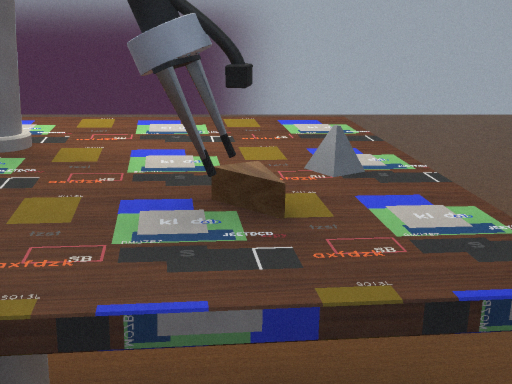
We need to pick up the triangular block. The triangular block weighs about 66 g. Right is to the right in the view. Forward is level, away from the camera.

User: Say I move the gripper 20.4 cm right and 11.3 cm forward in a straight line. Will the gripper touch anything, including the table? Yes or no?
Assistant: Yes
